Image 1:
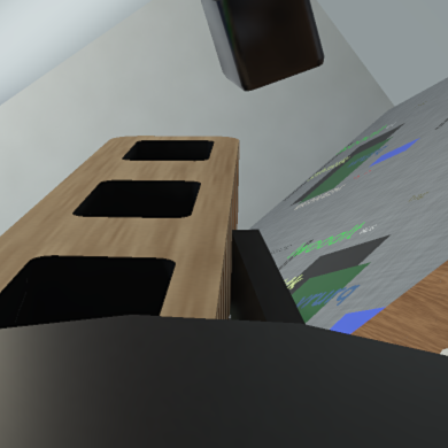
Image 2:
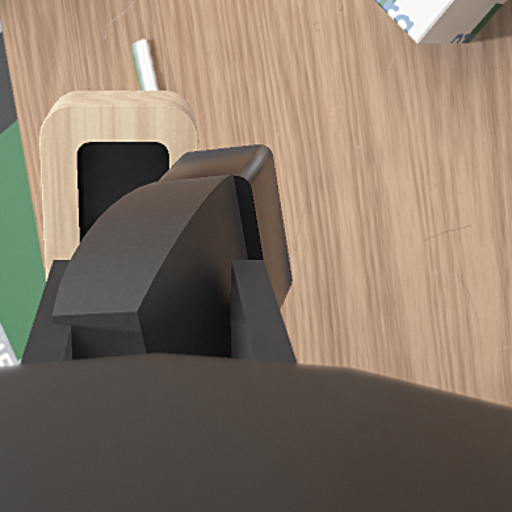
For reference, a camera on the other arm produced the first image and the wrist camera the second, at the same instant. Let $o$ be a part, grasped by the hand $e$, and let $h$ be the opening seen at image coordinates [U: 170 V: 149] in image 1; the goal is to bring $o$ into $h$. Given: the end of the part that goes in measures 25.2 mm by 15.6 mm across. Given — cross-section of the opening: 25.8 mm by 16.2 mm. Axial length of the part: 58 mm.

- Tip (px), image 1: (271, 70)
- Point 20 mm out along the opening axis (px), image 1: (170, 43)
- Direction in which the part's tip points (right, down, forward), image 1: [0.33, 0.88, 0.34]
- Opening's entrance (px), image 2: (123, 213)
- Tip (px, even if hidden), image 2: (238, 220)
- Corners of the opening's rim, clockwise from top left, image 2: (76, 141), (169, 141), (169, 281), (80, 281)
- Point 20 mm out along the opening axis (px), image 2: (119, 247)
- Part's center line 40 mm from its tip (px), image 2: (165, 332)
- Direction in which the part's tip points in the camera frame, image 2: [0.30, -0.44, 0.85]
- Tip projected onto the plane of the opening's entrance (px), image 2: (231, 197)
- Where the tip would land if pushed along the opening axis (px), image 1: (269, 147)

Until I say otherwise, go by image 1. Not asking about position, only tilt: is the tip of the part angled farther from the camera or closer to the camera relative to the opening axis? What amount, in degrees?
Farther, 6°

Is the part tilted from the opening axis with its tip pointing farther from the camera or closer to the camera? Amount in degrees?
Farther, 6°

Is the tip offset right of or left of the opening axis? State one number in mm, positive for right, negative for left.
19.3

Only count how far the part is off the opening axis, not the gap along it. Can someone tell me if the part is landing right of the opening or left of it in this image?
It's landing right of it.

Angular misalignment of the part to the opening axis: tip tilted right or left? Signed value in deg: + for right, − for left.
18

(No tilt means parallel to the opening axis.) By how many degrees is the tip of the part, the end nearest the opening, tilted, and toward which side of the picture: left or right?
18° to the right

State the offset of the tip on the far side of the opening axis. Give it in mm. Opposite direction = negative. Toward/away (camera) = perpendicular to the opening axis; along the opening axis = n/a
2.2

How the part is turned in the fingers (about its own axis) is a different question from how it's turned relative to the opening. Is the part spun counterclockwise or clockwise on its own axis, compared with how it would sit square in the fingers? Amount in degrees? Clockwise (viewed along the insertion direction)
Counterclockwise, 12°

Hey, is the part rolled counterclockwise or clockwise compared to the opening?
Counterclockwise

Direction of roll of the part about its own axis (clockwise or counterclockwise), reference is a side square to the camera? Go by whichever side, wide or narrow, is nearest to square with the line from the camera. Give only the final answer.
Counterclockwise

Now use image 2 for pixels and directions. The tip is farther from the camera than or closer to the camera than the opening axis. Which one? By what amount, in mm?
Closer, 1.4 mm

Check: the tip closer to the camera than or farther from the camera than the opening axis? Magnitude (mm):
Closer, 1.4 mm
